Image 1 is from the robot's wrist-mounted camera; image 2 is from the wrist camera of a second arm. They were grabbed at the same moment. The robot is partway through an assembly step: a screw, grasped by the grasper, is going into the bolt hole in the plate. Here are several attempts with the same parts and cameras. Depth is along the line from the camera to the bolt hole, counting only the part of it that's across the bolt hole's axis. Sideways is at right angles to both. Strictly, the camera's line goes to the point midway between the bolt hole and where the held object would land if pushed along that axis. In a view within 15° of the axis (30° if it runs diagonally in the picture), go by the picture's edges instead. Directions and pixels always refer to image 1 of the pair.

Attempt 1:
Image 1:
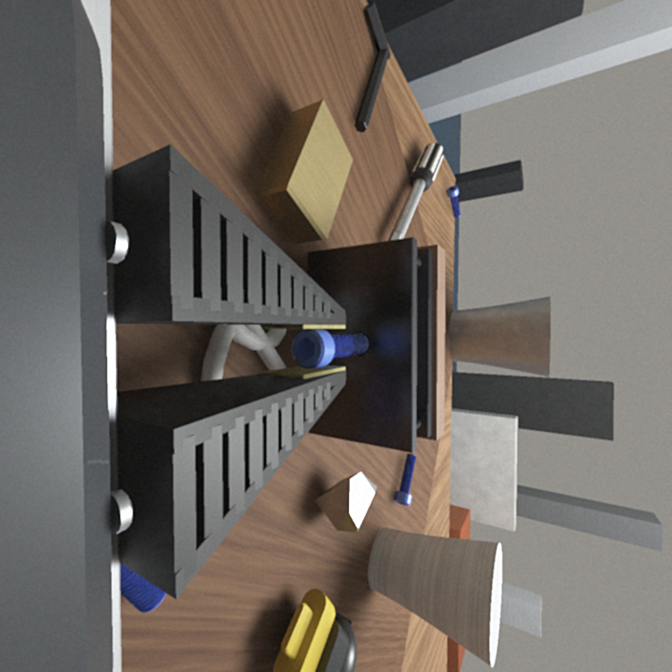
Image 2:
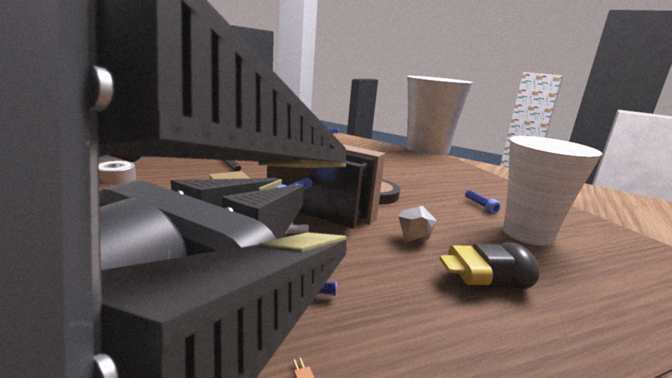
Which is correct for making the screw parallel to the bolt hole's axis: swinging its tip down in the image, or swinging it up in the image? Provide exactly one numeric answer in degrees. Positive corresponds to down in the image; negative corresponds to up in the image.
0
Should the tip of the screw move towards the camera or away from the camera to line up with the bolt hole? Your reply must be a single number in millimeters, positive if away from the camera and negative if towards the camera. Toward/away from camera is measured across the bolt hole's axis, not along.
0
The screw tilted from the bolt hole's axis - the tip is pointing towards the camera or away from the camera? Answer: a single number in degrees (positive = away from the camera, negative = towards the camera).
0
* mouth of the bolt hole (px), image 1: [360, 343]

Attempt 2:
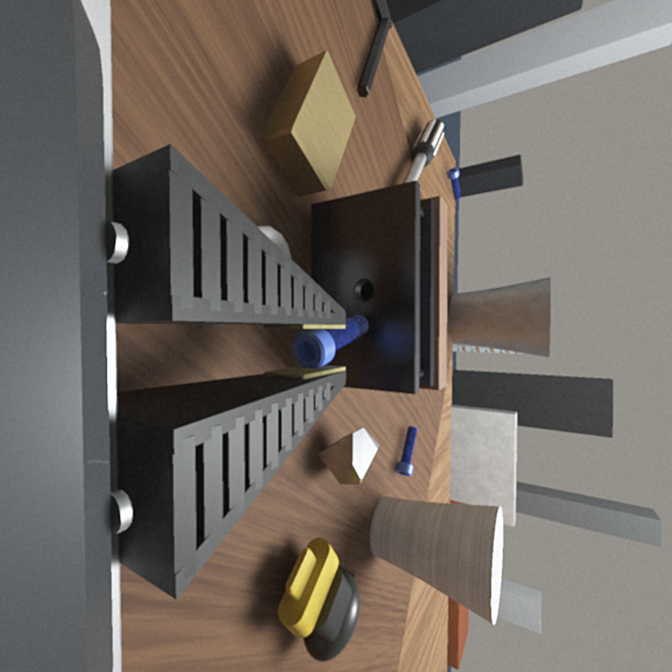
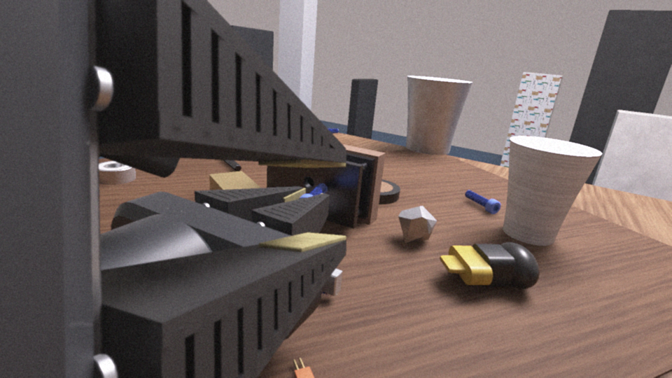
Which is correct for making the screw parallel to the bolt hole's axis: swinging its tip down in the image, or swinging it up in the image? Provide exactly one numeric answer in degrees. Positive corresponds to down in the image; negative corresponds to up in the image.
13
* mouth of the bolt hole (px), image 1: [363, 290]

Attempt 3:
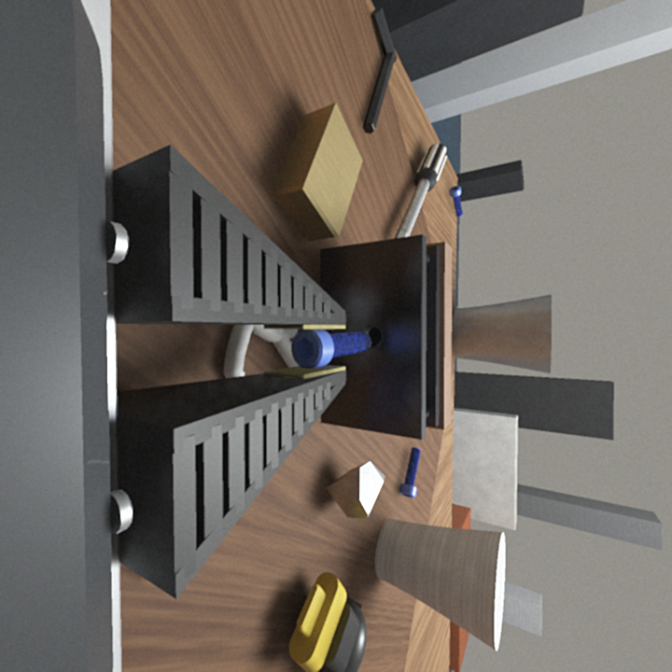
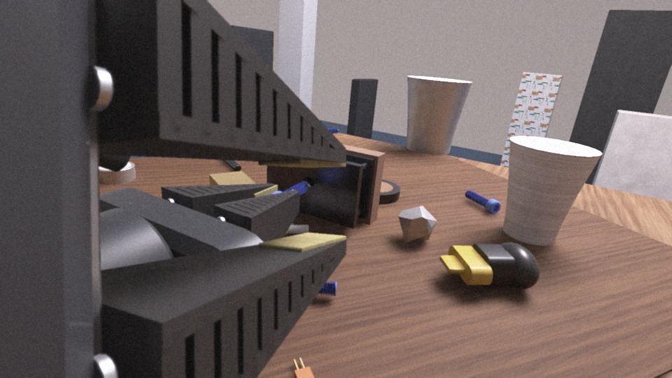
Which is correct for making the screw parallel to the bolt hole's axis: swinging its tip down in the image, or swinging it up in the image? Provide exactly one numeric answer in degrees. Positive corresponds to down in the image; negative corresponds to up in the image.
1
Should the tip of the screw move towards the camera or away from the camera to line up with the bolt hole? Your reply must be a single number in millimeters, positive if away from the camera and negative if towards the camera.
0
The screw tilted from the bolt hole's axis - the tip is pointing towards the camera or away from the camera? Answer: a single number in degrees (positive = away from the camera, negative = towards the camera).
-2
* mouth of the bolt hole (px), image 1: [371, 336]

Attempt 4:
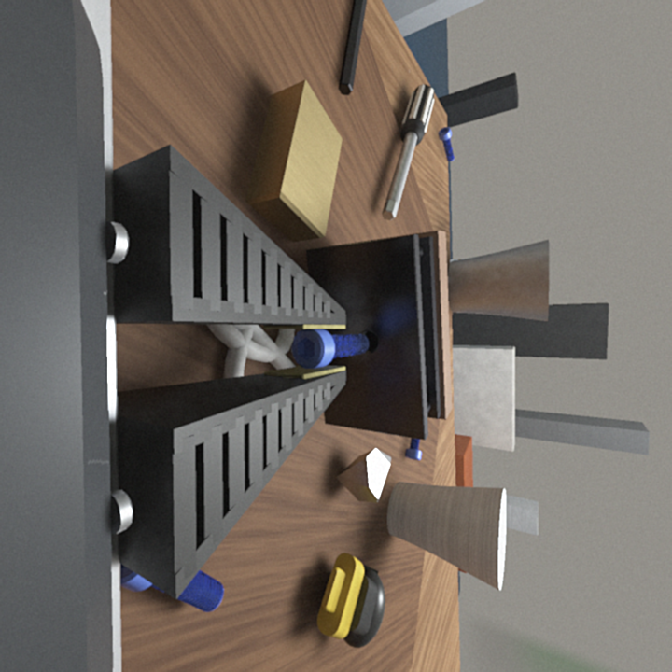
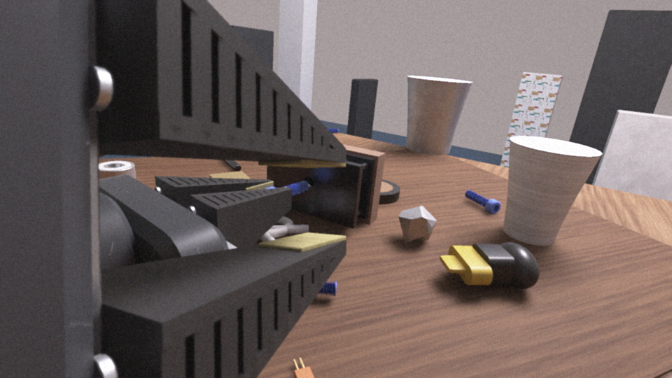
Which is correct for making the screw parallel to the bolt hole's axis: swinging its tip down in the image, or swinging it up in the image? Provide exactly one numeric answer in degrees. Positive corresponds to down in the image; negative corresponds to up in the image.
-10
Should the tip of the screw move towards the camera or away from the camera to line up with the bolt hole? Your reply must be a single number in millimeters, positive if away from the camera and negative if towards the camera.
-1
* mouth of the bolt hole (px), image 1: [368, 341]

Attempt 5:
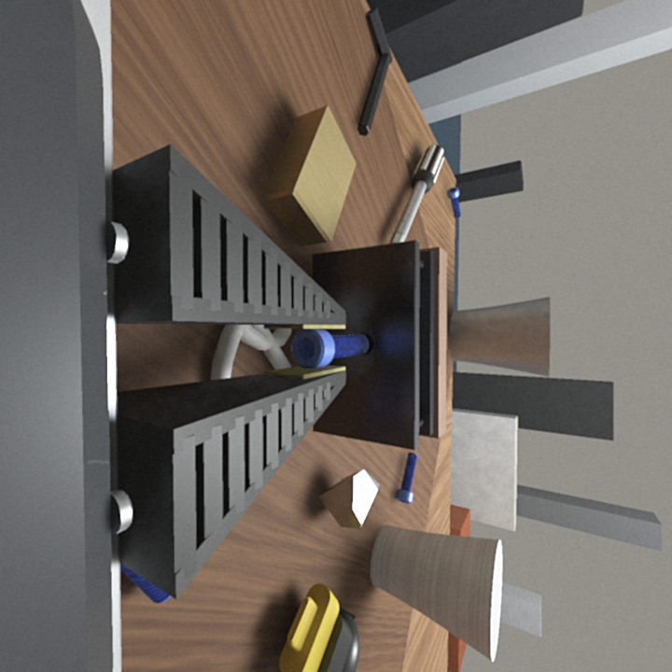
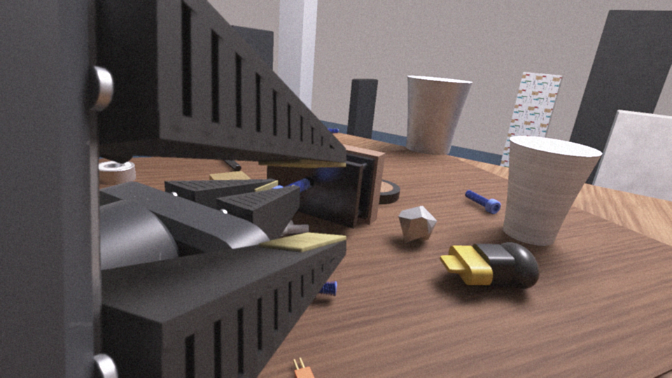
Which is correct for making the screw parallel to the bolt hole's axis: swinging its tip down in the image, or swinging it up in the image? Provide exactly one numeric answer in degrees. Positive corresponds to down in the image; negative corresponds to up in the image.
0
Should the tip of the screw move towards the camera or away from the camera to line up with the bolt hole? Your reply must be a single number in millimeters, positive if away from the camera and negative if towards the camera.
0
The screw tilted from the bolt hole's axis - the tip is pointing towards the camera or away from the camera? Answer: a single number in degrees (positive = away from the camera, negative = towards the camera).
0
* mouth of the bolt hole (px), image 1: [364, 344]
